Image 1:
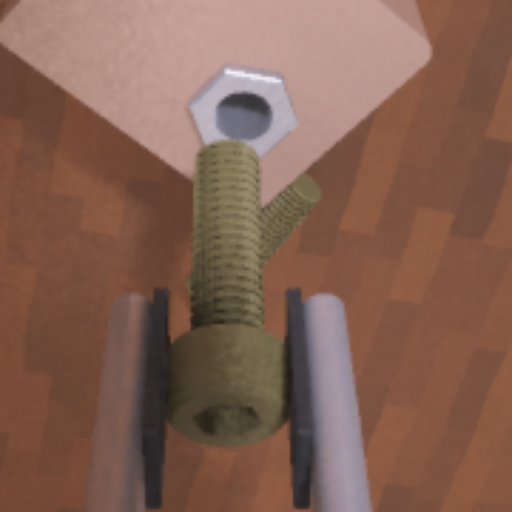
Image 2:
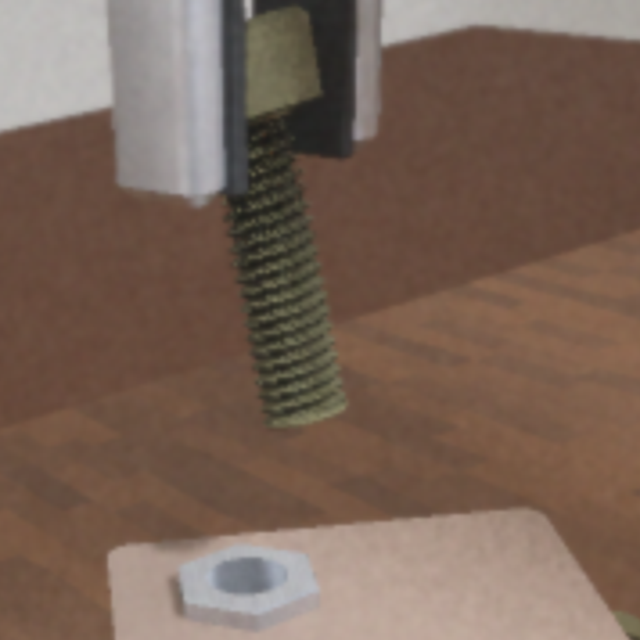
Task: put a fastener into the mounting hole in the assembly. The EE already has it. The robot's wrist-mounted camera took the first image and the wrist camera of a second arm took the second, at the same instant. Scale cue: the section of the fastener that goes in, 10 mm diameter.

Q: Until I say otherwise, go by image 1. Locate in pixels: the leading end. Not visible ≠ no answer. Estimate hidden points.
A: (226, 159)
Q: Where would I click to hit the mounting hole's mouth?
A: (243, 116)
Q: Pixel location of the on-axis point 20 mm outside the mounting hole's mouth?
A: (245, 190)
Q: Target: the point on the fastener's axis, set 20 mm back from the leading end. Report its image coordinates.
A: (227, 275)
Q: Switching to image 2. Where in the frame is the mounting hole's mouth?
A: (247, 575)
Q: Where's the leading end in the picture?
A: (305, 416)
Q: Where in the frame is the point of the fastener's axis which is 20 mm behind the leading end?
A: (270, 234)
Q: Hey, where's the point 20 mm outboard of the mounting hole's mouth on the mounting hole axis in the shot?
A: (245, 420)
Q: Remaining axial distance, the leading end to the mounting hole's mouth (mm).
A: 21.0 mm
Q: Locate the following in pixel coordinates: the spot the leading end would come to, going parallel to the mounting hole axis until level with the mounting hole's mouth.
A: (303, 582)
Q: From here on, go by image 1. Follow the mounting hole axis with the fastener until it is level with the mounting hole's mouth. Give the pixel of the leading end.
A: (227, 83)
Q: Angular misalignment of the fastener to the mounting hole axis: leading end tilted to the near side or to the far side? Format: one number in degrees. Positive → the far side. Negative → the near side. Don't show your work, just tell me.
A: -14.7
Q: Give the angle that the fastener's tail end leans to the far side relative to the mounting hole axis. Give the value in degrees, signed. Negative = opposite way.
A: +14.7
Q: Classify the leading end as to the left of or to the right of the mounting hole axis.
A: left
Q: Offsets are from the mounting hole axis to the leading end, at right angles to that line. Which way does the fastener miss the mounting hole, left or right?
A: left
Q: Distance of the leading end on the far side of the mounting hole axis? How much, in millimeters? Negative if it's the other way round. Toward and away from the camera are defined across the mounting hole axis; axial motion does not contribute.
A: -6.7
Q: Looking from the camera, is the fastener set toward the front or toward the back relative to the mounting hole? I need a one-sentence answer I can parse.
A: It is set toward the front.
